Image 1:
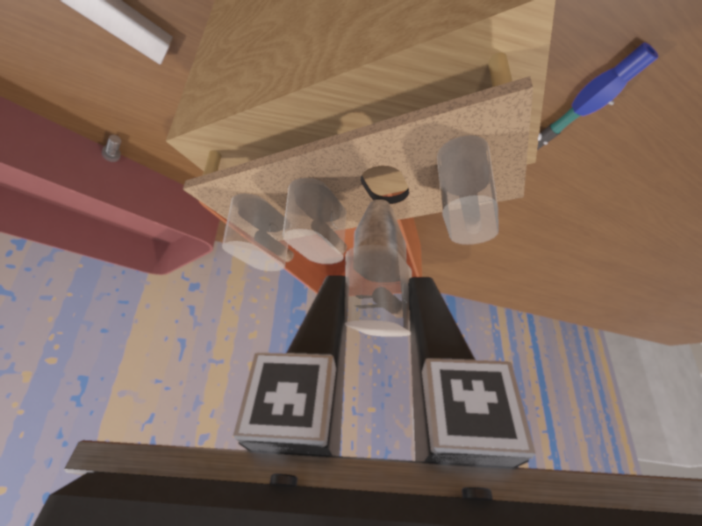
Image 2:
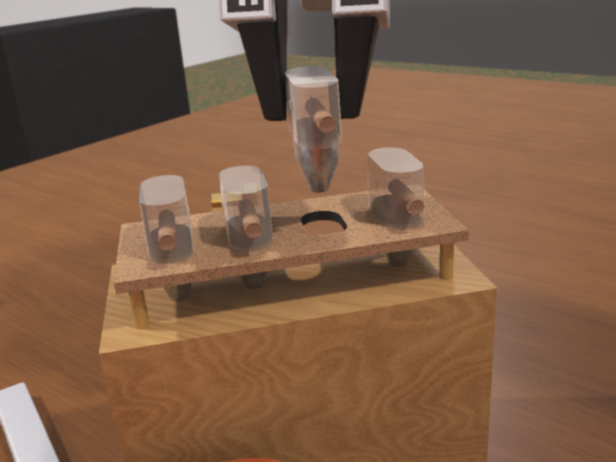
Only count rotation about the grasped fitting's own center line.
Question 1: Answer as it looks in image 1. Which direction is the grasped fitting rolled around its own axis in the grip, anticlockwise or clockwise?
Anticlockwise
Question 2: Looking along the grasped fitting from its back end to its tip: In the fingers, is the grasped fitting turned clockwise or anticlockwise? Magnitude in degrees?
Anticlockwise, 19°
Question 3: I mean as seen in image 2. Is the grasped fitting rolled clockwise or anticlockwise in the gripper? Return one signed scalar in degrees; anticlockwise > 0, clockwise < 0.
19
